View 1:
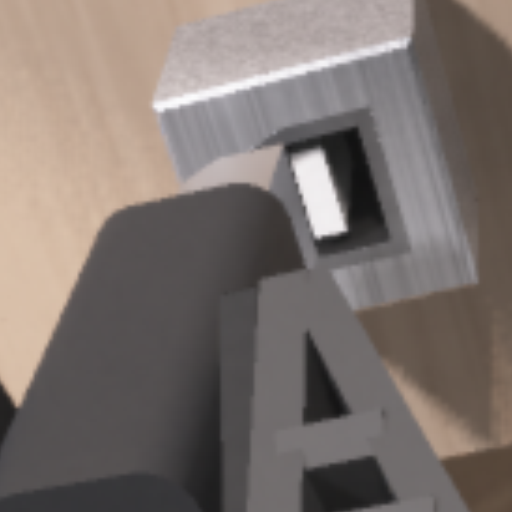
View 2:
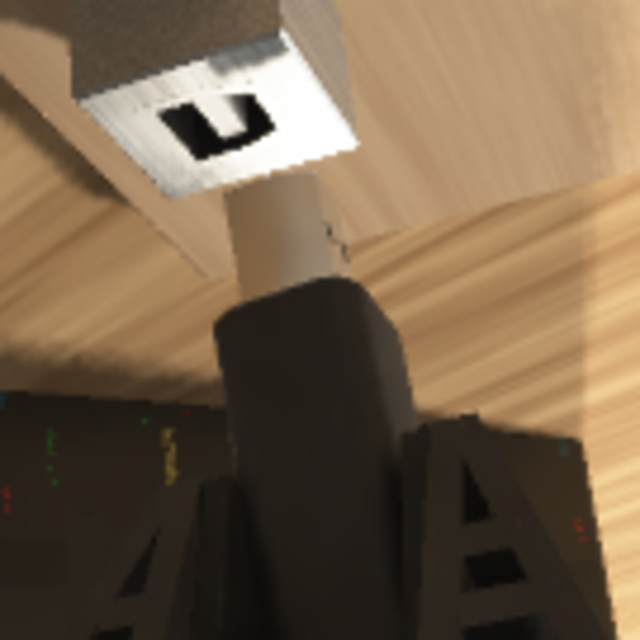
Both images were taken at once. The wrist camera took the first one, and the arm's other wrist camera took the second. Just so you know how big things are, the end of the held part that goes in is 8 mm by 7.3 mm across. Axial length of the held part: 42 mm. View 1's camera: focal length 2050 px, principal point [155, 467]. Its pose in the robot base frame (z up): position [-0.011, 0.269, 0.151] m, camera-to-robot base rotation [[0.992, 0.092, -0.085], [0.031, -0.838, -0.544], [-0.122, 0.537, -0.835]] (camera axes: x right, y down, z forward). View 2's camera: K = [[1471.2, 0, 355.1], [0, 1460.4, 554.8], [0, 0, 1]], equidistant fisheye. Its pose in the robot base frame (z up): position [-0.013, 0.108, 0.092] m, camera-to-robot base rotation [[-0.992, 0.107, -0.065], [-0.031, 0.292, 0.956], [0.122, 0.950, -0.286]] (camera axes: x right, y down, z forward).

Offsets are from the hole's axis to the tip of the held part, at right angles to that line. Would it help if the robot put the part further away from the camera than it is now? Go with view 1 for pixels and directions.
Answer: Yes
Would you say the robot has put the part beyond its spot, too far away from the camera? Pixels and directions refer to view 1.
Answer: No
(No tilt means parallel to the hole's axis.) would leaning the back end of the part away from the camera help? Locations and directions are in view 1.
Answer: no
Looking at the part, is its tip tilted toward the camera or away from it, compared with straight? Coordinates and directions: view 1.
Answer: toward
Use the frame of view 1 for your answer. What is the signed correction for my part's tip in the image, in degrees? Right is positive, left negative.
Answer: -3°
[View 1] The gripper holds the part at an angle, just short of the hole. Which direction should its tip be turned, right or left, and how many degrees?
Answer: Left, 3 degrees
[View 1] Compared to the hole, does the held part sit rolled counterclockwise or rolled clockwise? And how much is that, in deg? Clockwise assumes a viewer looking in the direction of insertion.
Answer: 0°
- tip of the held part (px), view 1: [246, 209]
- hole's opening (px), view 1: [317, 198]
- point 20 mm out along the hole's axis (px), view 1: [298, 341]
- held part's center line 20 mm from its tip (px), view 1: [195, 367]
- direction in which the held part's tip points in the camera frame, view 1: [0.18, -0.55, 0.82]
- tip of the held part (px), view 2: [282, 198]
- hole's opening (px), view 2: [221, 123]
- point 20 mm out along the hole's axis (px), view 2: [243, 340]
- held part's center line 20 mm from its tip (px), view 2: [326, 419]
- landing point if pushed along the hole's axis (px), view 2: [274, 131]
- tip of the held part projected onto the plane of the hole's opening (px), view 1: [255, 167]
